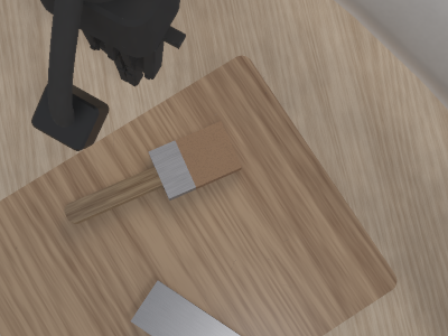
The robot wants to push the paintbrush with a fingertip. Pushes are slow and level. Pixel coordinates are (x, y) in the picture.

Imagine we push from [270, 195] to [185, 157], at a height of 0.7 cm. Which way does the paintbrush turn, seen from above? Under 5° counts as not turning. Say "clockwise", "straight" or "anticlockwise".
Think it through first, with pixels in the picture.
In the picture, it goes mostly left.
The center of mass is at [164, 174].
The push's line passes above the center of mass.
Pushing left, above the center of mass, turns it counterclockwise.
Answer: anticlockwise
